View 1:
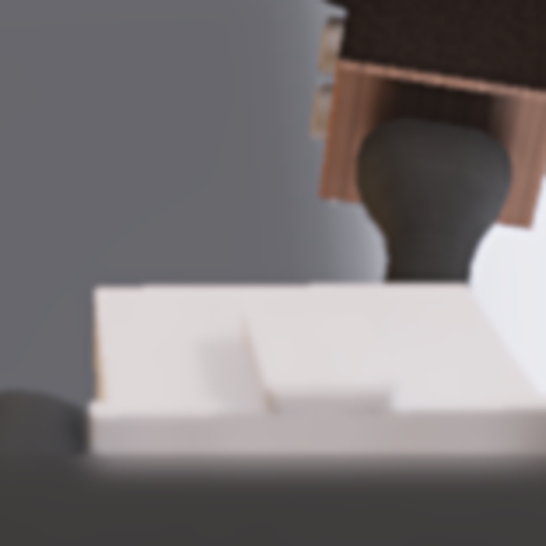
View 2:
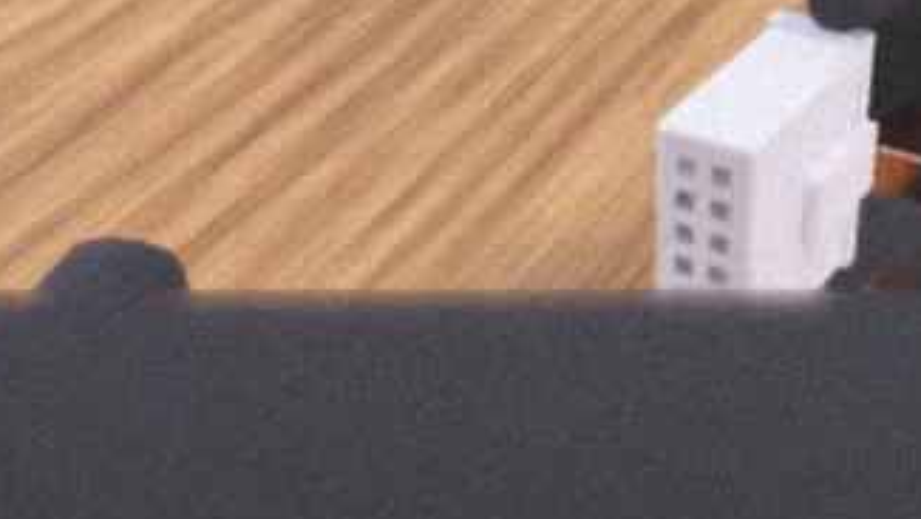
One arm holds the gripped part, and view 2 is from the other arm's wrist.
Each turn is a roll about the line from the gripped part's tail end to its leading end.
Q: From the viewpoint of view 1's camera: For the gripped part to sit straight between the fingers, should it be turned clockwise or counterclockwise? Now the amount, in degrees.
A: 1 degree counterclockwise
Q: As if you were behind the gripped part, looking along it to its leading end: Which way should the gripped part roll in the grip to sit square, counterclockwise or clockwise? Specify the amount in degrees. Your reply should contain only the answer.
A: 1 degree counterclockwise
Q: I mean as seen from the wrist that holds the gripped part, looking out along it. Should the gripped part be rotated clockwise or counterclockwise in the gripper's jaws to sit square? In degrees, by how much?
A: 1 degree counterclockwise
